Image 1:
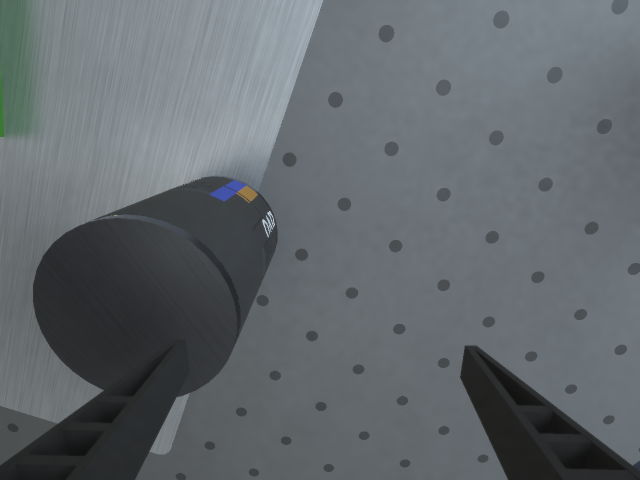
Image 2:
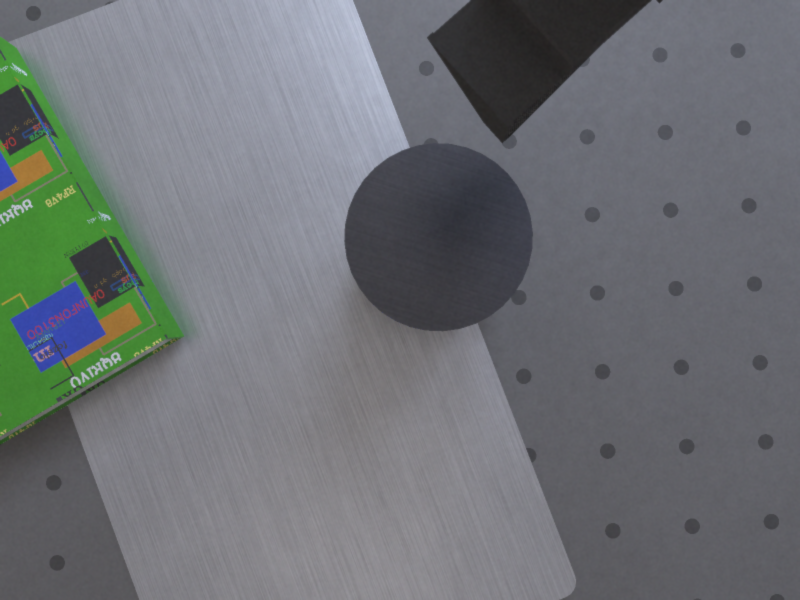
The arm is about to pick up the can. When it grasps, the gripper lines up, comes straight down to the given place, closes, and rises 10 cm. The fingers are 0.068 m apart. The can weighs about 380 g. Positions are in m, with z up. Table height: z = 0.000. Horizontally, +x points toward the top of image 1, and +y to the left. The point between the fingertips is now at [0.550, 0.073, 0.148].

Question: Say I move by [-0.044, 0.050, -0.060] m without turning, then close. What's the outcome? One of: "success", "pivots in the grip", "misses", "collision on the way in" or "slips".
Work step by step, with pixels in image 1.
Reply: Open fingertips: [138, 357] and [289, 360]
Their height above the table: 0.089 m
Way in: a finger hits the can at [103, 389].
Answer: collision on the way in

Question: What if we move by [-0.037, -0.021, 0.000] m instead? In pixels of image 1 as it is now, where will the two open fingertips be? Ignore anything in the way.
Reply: [276, 470] and [522, 476]

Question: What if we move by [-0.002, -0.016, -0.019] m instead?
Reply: [264, 324] and [492, 329]

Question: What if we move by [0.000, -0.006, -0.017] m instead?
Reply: [228, 320] and [460, 324]
